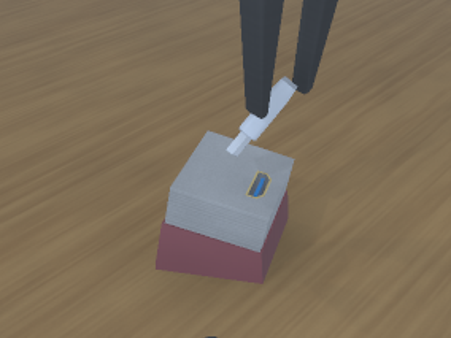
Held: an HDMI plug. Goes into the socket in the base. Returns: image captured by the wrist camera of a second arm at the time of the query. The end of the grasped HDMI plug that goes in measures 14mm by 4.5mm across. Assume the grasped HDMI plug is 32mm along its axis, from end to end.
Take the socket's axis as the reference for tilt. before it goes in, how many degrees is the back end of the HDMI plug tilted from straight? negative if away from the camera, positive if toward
-23°
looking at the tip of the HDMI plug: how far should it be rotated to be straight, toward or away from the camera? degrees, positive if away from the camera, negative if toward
+23°
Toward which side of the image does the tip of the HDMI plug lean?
Left
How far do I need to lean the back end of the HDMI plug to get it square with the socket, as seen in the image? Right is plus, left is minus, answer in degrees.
-25°
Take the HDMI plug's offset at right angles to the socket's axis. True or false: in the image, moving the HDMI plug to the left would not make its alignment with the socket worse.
False
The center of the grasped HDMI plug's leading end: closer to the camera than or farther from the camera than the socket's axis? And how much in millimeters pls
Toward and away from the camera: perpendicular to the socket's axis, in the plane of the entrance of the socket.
closer, 1 mm
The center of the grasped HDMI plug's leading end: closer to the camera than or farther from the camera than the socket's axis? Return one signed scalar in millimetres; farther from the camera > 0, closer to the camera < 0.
-1
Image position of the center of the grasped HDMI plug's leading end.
(233, 150)
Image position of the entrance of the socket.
(259, 185)
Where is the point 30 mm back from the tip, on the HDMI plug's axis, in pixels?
(286, 87)
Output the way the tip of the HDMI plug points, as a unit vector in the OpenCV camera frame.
[-0.65, 0.76, 0.08]
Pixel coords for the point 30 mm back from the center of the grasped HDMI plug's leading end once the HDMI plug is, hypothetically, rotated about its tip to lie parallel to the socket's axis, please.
(249, 81)
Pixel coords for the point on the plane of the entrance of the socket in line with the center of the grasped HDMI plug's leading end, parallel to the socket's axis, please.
(227, 180)
